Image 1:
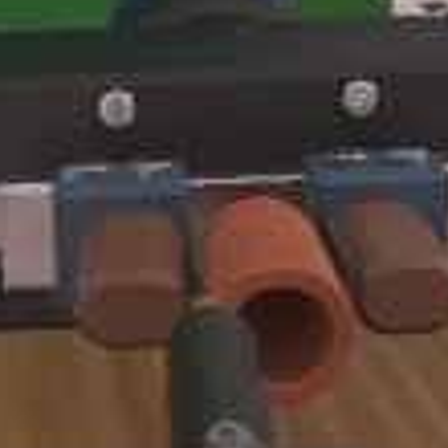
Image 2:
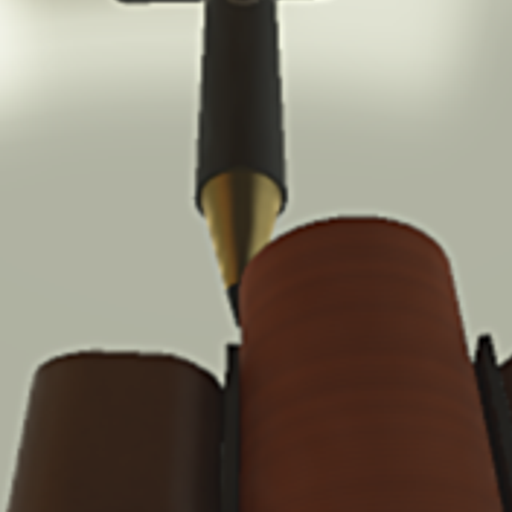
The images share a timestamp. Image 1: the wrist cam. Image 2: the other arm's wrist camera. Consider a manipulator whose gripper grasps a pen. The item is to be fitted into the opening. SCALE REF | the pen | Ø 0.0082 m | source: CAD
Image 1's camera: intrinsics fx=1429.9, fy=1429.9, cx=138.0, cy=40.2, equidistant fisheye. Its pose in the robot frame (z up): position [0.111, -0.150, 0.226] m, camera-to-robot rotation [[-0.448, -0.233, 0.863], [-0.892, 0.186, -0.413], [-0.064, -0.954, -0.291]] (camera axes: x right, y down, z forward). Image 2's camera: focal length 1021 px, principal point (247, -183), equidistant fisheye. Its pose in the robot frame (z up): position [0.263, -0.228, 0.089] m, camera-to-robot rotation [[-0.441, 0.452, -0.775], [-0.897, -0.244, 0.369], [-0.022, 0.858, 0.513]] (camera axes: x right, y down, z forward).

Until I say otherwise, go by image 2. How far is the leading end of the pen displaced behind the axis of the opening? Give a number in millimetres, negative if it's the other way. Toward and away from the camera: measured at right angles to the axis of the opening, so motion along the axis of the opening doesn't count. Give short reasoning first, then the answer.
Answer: Image 2: leading end at (241, 326), opening at (346, 285)
Image 1: leading end at (204, 293), opening at (281, 337)
Let g be the gap along the axis, d the offset away from image 2's camera, and s the offset to the right in image 2
s ≈ -8.1 mm
In image 2 it looks -2.5 mm out along the axis: 0.74 g - 0.67 d - 0.05 s = -2.5
In image 1 it looks -6.5 mm out along the axis: 0.35 g - 0.89 d + 0.29 s = -6.5
Solving: g = 0.5 mm, d = 4.8 mm
Answer: 4.8
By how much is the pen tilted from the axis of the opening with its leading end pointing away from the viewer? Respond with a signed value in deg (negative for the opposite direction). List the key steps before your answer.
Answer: Leading end at (241, 326)
30 mm back along its center line: (240, 87)
If it were straight, that would be at (242, 98)
The difference has a component of 11.7 px toward the viewer
At about 7.87 px/mm, that's 11.7 / 7.87 = 1.5 mm
Its tail end leans asin(1.5 / 30) = 3° that way, so its leading end points away from the viewer
Answer: 3
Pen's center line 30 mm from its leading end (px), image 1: (220, 420)
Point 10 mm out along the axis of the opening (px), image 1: (291, 371)
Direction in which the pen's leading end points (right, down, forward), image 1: [0.00, -0.18, 0.98]
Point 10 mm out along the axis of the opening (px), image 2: (337, 196)
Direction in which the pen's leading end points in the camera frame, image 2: [0.01, 0.41, -0.91]
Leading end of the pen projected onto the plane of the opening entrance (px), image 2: (241, 331)
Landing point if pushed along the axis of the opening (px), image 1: (204, 291)
